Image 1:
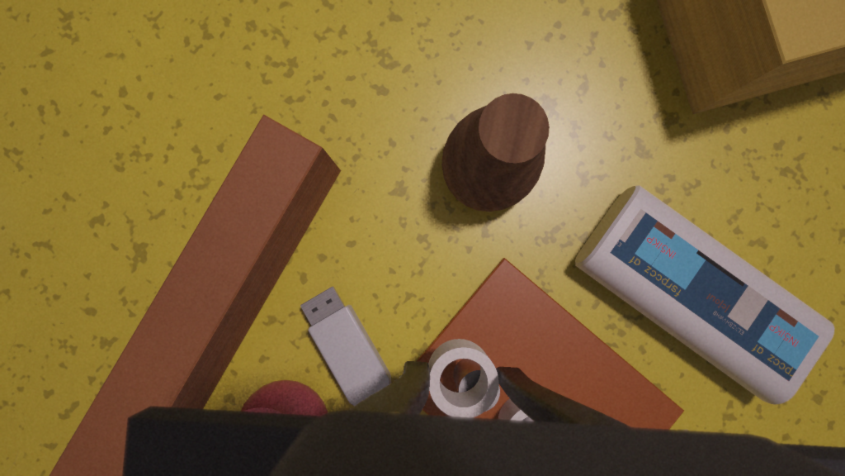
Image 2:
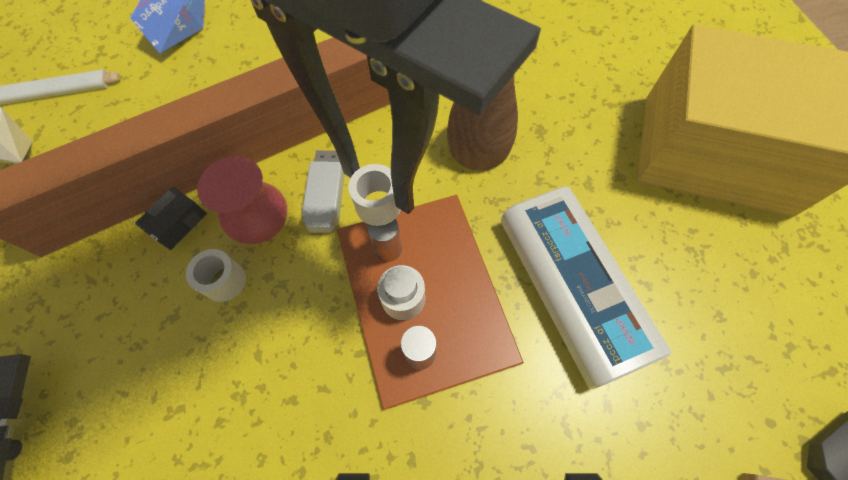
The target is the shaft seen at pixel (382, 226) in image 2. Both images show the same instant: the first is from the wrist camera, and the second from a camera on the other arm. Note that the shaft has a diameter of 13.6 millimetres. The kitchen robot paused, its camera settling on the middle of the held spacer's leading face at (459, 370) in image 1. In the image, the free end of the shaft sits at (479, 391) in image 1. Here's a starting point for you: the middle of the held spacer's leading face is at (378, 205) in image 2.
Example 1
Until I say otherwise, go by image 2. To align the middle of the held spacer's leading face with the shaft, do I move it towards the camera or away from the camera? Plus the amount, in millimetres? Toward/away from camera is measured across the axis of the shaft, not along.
Towards, 9.8 mm

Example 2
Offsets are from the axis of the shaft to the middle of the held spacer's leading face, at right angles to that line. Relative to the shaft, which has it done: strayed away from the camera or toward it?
away
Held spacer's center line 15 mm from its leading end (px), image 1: (463, 381)
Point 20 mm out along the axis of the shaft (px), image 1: (487, 408)
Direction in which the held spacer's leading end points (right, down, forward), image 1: [-0.01, 0.05, 1.00]
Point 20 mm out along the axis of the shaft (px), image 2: (377, 205)
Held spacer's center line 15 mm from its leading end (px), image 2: (374, 188)
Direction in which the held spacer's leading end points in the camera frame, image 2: [0.02, 0.40, 0.92]
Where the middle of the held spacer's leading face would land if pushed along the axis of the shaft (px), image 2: (379, 207)
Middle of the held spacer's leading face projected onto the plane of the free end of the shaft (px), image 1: (458, 369)

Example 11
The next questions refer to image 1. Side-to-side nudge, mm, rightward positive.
6.8 mm

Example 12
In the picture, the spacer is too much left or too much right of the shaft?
Too much left
